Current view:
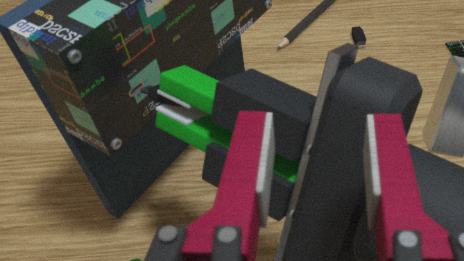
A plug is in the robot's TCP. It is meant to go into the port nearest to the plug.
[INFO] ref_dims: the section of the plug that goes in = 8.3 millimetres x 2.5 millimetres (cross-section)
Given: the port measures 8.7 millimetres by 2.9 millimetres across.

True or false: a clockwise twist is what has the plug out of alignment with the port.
True
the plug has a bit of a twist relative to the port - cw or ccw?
cw
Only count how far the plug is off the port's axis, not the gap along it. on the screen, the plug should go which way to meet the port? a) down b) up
a
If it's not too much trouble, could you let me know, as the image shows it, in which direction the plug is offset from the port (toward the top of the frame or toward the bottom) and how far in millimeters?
Toward the top of the frame, 2.0 mm
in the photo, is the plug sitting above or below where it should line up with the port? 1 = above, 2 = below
1
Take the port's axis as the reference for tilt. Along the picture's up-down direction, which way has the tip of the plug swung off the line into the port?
Downward
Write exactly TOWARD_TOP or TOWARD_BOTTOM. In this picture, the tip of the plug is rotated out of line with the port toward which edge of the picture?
TOWARD_BOTTOM
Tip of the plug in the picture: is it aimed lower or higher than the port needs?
lower
